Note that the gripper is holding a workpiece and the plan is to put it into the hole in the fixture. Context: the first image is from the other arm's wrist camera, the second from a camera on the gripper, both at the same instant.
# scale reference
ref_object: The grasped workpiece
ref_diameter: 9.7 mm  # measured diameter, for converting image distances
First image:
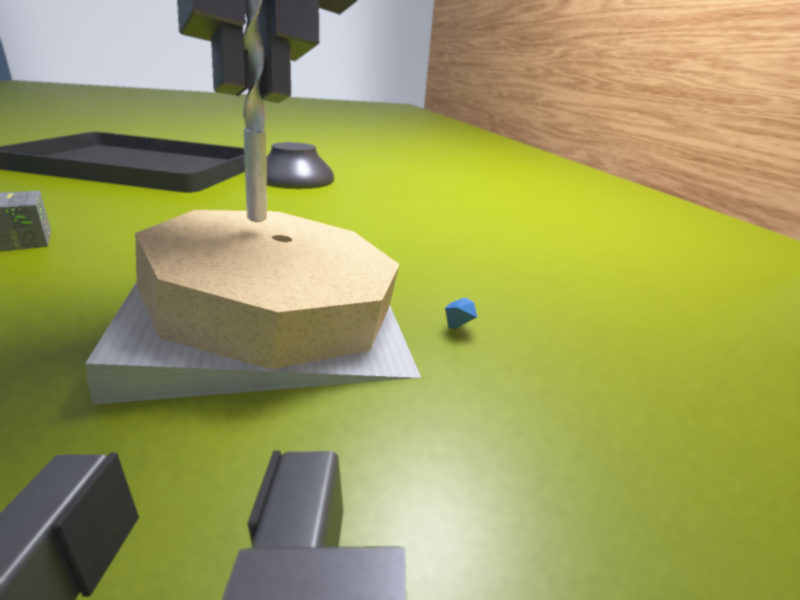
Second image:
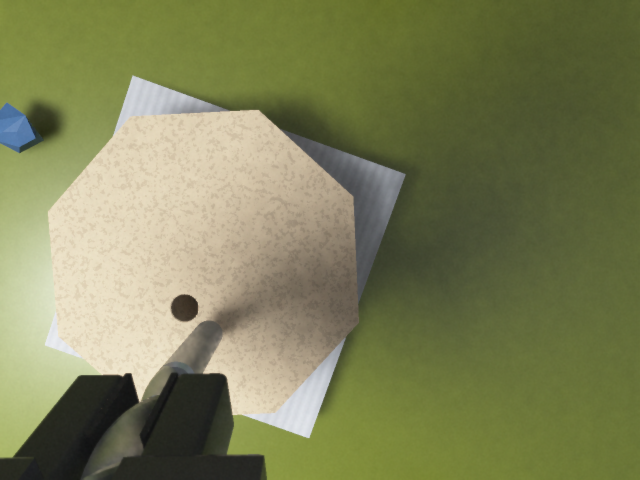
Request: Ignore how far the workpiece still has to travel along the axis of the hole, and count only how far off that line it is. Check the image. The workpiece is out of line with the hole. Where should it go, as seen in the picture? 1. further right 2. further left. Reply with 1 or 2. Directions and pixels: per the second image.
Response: 2
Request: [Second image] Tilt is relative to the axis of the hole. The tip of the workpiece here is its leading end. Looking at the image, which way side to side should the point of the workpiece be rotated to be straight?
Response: Right
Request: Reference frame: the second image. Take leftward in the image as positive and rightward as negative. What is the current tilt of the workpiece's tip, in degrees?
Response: 6.2°
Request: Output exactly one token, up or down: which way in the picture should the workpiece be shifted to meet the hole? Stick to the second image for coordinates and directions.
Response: up
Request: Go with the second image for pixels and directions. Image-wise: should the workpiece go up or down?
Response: Up
